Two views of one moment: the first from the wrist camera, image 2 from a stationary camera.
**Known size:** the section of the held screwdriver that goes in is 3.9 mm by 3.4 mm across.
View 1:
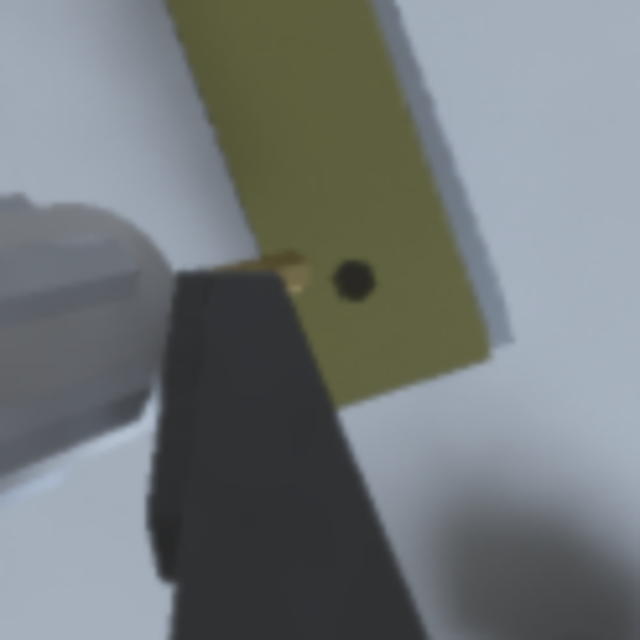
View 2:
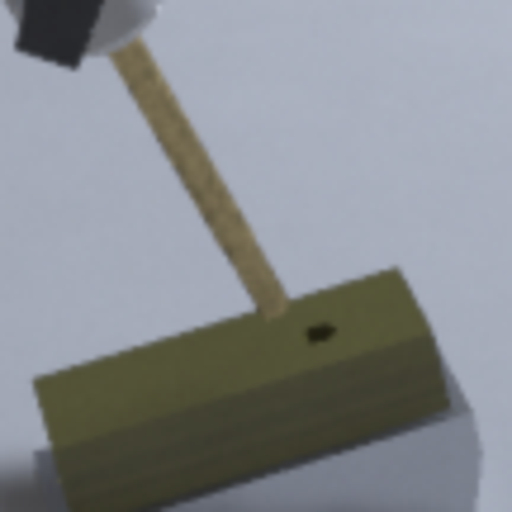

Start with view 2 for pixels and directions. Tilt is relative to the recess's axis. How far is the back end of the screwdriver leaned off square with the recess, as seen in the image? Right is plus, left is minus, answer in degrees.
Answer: -12.5°

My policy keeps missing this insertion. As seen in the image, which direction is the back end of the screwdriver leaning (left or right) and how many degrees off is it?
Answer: Left, 12.5 degrees

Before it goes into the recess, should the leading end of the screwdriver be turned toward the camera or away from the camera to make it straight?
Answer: toward

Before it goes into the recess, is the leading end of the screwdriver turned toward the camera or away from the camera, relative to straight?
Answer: away

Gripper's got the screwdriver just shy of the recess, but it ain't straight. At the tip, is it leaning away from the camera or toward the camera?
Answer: Away

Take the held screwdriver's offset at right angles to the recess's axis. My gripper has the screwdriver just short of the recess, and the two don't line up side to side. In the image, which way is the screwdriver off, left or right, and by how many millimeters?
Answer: Left, 3.8 mm

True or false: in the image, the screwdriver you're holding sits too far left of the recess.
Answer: True

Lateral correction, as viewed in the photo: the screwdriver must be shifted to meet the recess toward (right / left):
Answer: Right

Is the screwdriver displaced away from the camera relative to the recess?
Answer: No

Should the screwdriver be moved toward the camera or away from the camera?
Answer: away from the camera

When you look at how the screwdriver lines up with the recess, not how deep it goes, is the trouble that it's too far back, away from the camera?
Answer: No
